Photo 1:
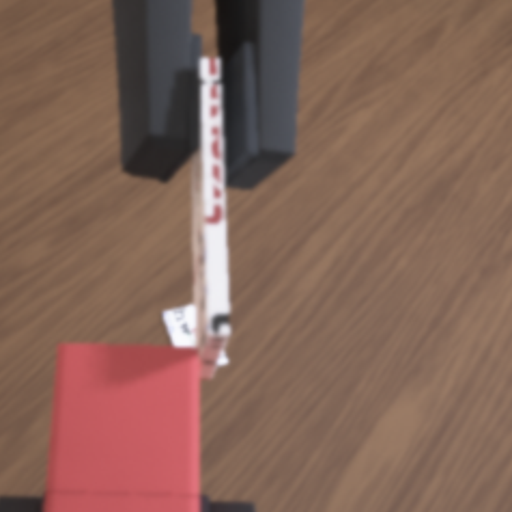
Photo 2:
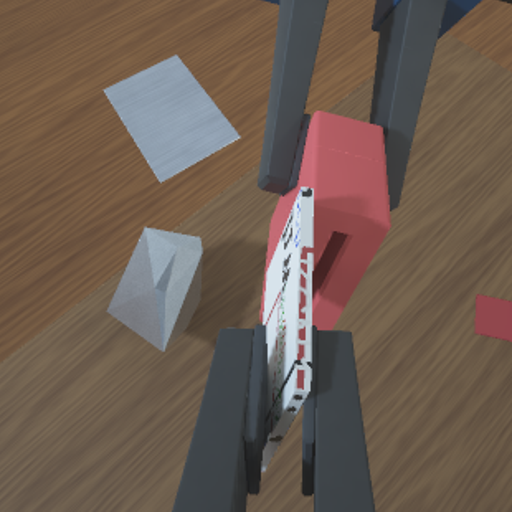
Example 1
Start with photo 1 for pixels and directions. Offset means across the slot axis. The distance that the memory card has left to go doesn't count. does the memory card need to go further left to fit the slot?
yes
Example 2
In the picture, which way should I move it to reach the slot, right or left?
left
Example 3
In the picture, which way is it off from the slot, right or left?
right
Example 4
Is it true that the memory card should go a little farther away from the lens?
Yes
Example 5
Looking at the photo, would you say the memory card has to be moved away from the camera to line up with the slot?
Yes
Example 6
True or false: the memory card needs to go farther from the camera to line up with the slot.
True
